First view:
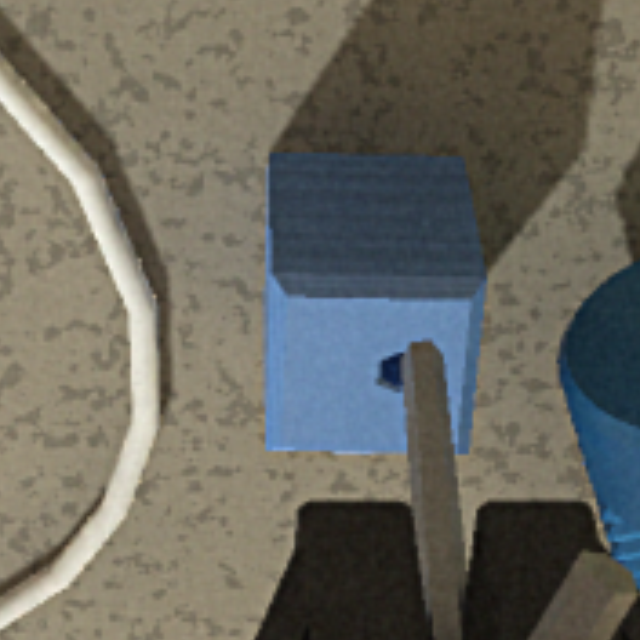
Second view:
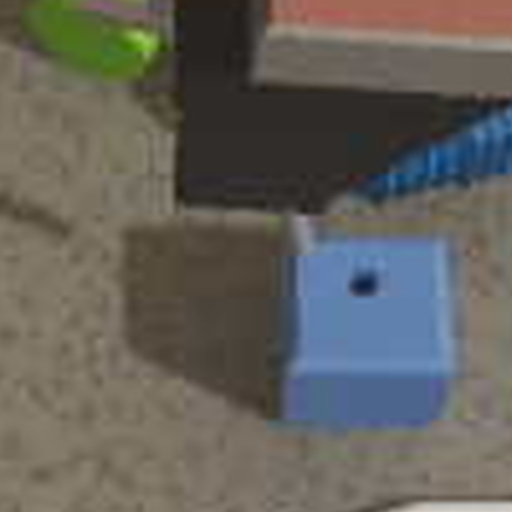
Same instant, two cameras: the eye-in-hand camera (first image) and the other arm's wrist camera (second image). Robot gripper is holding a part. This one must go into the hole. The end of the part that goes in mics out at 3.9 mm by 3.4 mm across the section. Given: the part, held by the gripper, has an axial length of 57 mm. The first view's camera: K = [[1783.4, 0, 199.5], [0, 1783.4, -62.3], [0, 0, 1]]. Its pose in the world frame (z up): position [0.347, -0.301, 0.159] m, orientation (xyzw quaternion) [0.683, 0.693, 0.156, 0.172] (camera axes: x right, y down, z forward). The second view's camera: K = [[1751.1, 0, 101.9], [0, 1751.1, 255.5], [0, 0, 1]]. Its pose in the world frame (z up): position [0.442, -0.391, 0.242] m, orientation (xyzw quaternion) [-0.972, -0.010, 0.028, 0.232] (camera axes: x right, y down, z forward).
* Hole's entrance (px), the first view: (399, 372)
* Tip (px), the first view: (422, 355)
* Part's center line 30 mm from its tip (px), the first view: (440, 558)
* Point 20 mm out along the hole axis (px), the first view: (416, 524)
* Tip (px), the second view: (302, 249)
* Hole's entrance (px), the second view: (362, 282)
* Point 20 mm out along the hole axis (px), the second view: (375, 213)
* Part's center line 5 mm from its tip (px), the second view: (298, 234)
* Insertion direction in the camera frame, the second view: [0.05, 0.45, 0.89]
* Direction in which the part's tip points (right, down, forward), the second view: [0.22, 0.40, 0.89]
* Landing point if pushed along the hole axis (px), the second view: (299, 275)
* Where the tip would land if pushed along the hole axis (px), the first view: (415, 302)
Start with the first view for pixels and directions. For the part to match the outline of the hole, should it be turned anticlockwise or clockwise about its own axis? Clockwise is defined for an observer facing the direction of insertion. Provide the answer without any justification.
Anticlockwise
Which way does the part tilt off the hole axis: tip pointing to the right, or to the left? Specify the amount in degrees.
Right, 1°
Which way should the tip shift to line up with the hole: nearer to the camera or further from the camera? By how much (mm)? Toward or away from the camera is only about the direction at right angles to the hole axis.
Further, 8 mm
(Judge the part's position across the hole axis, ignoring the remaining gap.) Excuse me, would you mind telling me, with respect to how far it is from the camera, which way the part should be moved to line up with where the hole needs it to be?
Farther from the camera
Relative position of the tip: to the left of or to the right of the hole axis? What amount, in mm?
Right, 2 mm
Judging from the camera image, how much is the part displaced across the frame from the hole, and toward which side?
2 mm toward the right
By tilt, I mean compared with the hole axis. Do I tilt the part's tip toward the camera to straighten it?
Yes.
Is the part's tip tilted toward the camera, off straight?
No.
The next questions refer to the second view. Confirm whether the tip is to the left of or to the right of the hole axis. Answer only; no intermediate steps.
Left
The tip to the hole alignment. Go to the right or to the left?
Right
